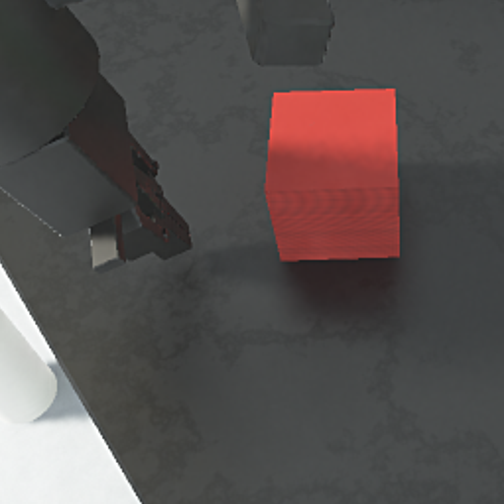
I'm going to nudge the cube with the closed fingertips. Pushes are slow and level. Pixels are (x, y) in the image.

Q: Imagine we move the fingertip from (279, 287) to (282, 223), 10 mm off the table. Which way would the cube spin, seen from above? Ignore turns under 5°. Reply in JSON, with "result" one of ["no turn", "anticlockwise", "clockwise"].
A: {"result": "clockwise"}

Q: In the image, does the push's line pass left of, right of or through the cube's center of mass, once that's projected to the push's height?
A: Left of it

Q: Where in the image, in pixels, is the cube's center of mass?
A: (337, 175)

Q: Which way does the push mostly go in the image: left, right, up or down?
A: up
